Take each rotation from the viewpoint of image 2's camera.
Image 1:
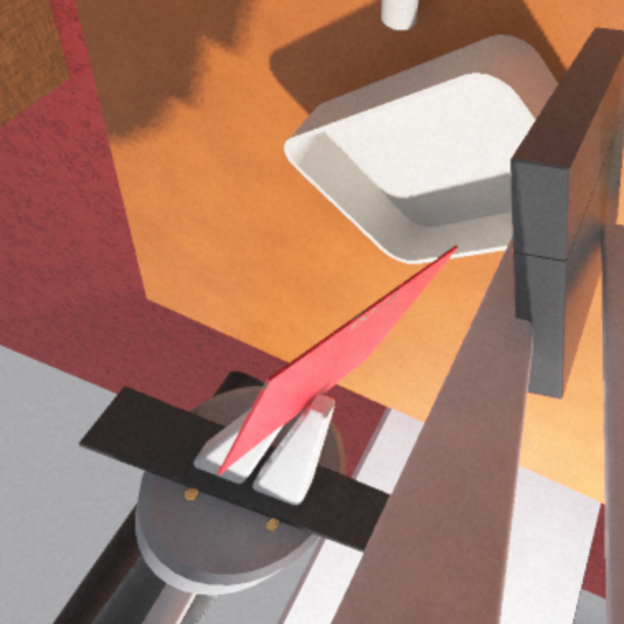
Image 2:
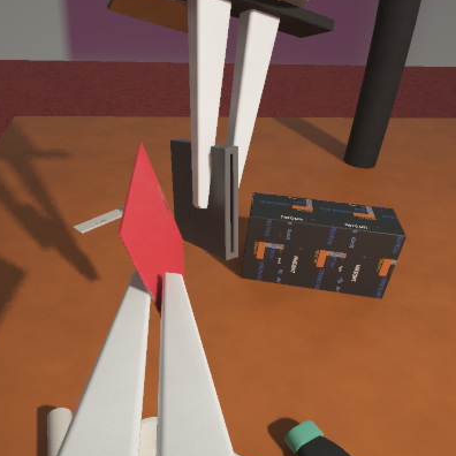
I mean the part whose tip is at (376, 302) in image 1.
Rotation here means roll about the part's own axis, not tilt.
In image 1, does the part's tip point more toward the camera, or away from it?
toward
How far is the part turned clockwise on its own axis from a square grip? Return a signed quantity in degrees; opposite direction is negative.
-25
